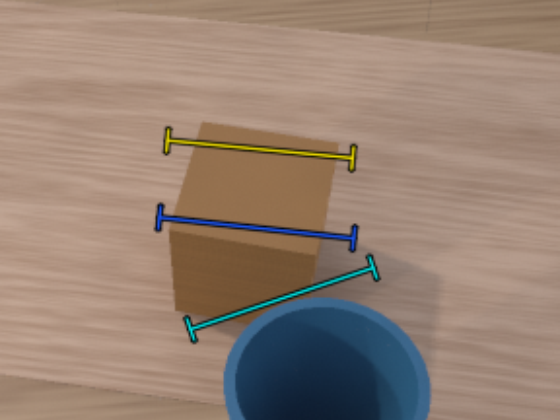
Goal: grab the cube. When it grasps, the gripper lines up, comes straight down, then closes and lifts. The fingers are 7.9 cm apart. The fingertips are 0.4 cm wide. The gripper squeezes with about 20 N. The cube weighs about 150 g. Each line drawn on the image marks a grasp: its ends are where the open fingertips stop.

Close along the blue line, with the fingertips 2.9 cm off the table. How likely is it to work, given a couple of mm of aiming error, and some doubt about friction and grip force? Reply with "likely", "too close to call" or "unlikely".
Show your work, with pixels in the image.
Open fingertips: [159, 217] and [353, 238]
Way in: clear.
The fingers overlap it by 2.6 cm from their tips.
Width at the pads: 5.4 cm
Once gripped, the pads press on it about 5° from head-on.
Weight: about 150 g
Center of mass: [253, 230], 0.1 cm horizontally from the middle of where it's gripped
The pads can hold that.
Answer: likely
